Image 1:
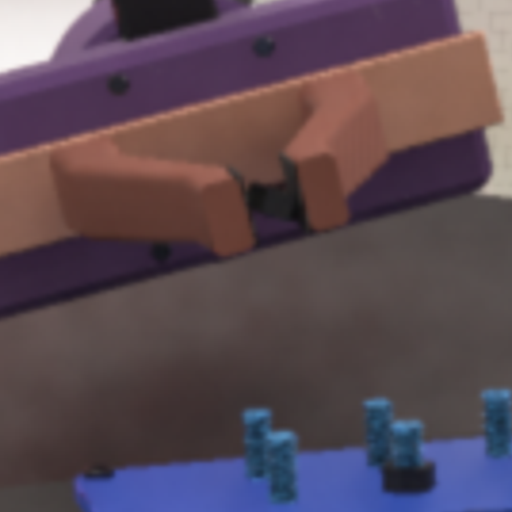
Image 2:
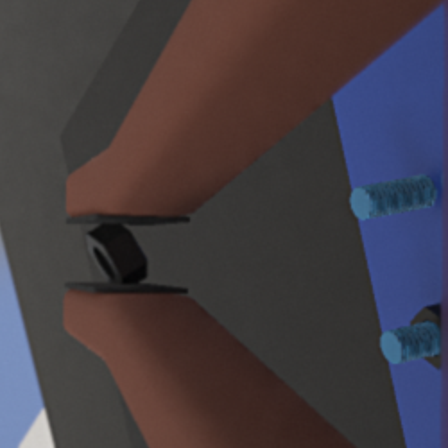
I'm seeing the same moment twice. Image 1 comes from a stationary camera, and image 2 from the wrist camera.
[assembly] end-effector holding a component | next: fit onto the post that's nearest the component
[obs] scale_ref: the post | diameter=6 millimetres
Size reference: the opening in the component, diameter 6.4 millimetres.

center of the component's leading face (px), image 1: (268, 214)
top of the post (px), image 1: (280, 435)
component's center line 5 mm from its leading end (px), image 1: (277, 189)
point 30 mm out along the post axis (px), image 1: (273, 282)
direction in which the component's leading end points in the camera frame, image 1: [-0.31, 0.94, 0.12]
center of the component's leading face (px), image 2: (130, 246)
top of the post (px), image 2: (360, 203)
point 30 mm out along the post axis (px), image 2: (199, 233)
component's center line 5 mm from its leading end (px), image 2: (104, 263)
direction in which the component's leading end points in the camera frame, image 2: [0.84, -0.51, 0.19]
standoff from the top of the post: 4.28 cm
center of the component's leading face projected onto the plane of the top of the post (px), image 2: (367, 202)
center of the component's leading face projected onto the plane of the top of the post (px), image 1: (278, 433)

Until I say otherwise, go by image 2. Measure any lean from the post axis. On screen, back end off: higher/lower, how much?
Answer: Lower, 21°

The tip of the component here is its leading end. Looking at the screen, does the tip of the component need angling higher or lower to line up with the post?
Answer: Lower

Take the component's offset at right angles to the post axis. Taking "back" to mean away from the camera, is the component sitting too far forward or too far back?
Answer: too far forward

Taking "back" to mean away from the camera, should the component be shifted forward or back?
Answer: back
